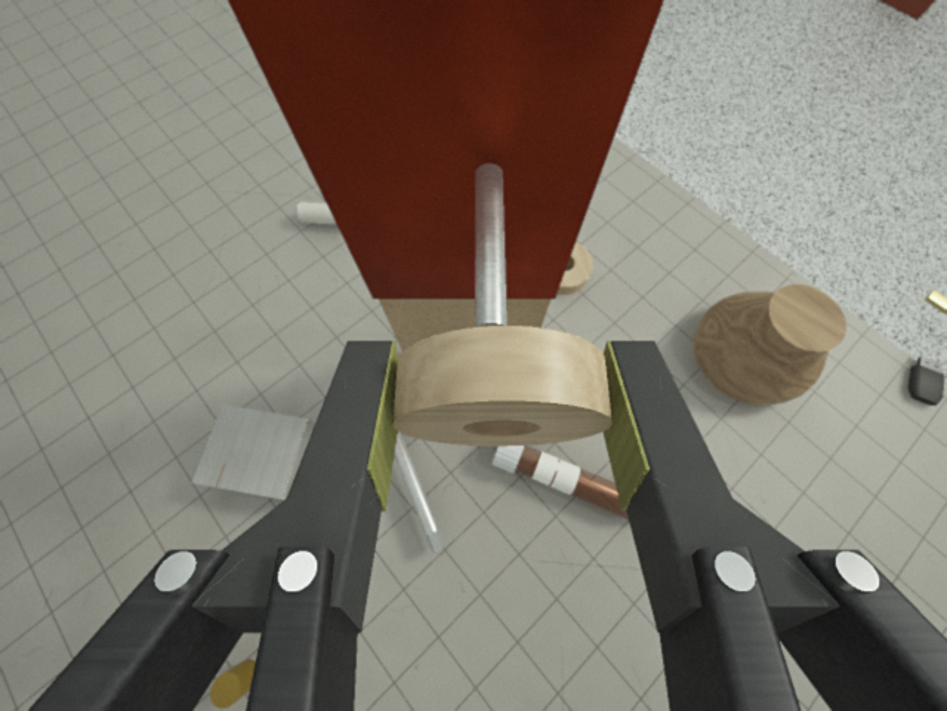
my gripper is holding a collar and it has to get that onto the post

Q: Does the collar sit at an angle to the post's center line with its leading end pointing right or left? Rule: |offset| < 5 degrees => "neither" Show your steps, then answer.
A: Leading end at (499, 368)
10 mm back along its center line: (500, 414)
If it were straight, that would be at (500, 415)
The difference has a component of 0.0 px left
At about 4.96 px/mm, that's 0.0 / 4.96 = 0.0 mm
Its rear end leans asin(0.0 / 10) = 0° that way
Final answer: neither

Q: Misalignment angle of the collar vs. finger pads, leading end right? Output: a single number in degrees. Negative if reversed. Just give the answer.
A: 0

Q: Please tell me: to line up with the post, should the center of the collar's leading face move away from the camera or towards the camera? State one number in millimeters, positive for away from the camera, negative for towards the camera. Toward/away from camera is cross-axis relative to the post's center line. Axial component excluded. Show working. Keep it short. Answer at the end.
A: Leading end at (499, 368), post at (491, 329)
Gap along the axis ≈ 12.6 mm
Pushed straight on, it lands at (498, 314)
Its miss has a component of 15.2 px towards the camera
Scale that way ≈ 1.82 px/mm
Offset = 15.2 / 1.82 = 8.4 mm
Final answer: 8.4

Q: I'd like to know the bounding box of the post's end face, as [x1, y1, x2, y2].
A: [475, 322, 506, 335]

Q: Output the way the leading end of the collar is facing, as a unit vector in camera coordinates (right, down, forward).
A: [0.00, -0.92, 0.38]
